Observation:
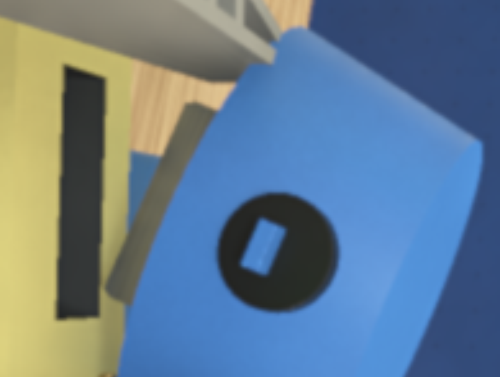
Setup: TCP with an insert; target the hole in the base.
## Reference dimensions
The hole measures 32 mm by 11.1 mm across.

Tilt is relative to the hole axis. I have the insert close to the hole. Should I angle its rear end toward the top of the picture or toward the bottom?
Top
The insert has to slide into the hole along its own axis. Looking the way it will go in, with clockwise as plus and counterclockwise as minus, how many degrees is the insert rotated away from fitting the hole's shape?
+6°
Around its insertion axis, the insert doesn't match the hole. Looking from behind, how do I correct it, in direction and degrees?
Counter-clockwise by 6°
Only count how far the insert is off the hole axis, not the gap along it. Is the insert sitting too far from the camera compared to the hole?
Yes
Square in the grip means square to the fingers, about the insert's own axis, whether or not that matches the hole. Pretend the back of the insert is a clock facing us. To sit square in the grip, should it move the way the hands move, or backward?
It should move backward, 6°.
